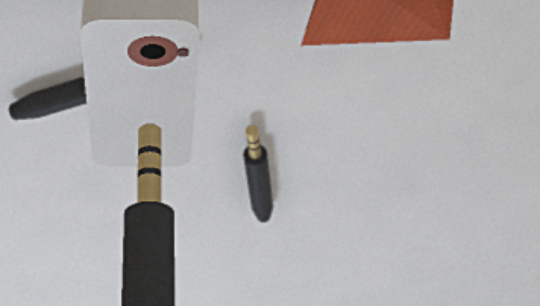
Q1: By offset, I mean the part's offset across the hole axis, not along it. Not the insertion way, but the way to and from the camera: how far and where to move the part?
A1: 3.0 mm farther from the camera

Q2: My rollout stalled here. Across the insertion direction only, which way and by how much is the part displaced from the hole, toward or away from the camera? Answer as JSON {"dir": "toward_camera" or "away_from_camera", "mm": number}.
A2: {"dir": "toward_camera", "mm": 3.0}
